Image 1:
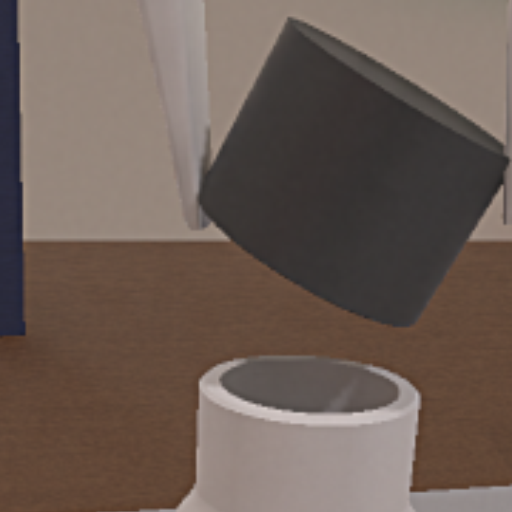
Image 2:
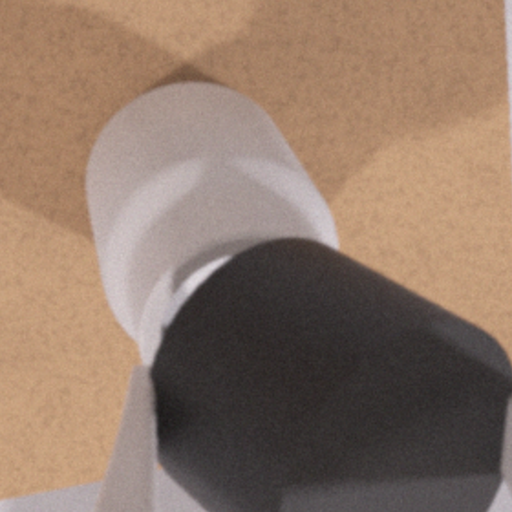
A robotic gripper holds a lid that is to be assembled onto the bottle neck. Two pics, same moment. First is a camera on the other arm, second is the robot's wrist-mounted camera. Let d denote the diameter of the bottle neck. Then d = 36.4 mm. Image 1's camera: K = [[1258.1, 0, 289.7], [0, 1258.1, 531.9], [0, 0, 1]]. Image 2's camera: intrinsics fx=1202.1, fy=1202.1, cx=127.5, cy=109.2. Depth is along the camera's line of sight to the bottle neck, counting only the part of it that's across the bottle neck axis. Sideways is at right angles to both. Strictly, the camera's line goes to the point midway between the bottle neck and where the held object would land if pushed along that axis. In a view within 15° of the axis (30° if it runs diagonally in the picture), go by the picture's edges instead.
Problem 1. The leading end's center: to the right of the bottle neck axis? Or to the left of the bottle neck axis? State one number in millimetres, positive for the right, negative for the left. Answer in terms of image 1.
-2
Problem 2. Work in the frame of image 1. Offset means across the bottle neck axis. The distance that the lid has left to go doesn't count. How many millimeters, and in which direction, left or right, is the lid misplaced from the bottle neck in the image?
2 mm, left
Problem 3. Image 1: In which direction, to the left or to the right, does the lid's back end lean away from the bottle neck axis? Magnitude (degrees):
26° right
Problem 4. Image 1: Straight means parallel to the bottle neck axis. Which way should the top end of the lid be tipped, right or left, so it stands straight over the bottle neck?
It should be tipped left.
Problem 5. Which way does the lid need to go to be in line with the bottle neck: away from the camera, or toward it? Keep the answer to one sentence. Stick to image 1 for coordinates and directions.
It needs to go toward the camera.
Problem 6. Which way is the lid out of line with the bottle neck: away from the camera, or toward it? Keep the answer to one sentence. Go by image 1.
It is out of line away from the camera.
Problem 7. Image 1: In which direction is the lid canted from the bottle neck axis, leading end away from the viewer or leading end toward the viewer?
Away
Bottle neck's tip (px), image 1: [310, 384]
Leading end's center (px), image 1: [308, 257]
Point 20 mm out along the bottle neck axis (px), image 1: [319, 263]
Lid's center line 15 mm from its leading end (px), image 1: [355, 175]
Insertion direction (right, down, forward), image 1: [-0.06, 0.91, 0.40]
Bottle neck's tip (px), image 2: [249, 334]
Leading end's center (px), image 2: [261, 367]
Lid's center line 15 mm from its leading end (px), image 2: [328, 416]
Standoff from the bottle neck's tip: 20 mm
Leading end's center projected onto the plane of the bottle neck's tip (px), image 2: [235, 303]
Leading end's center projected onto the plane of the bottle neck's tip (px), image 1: [300, 373]
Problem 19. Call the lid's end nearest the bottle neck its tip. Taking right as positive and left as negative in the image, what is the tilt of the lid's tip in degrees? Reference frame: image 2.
-24°
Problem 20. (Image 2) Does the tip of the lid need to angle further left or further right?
Further right
